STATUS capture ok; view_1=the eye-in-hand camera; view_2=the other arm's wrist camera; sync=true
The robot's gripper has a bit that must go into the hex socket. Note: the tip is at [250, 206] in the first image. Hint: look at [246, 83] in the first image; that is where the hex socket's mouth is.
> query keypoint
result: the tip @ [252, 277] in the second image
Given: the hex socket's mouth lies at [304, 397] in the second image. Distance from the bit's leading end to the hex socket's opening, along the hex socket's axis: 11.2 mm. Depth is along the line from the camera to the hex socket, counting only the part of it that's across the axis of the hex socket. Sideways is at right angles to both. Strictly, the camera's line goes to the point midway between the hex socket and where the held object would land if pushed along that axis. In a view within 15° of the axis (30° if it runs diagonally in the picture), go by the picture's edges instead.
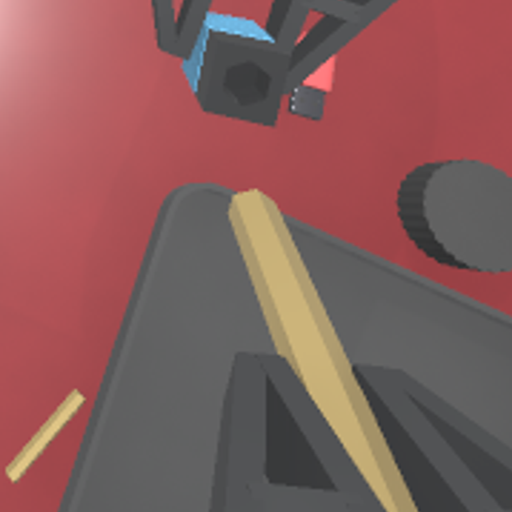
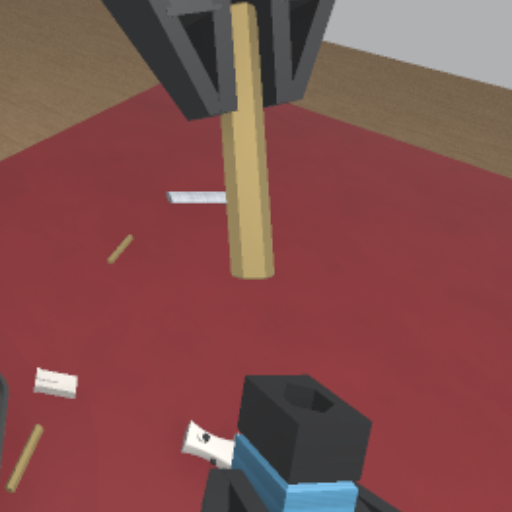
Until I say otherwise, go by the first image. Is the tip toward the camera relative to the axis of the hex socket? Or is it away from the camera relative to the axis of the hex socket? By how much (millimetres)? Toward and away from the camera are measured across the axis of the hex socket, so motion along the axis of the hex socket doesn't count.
away, 9.6 mm

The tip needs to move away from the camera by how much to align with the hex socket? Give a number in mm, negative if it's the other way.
-9.6
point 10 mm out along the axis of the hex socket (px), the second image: [317, 320]
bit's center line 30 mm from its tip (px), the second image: [238, 67]

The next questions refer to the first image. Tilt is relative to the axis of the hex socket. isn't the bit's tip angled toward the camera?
yes

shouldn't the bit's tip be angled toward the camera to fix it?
no
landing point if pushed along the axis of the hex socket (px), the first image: [232, 169]

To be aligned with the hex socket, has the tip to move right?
yes

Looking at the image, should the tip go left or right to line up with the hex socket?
right
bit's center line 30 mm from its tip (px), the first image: [350, 449]

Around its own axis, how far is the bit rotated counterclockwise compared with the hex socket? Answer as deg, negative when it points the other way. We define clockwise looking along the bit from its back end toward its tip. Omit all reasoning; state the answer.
1.6
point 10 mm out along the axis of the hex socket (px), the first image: [264, 107]
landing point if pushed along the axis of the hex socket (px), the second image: [241, 349]

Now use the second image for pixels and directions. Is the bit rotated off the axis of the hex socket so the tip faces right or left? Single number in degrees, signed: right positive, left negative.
11.5
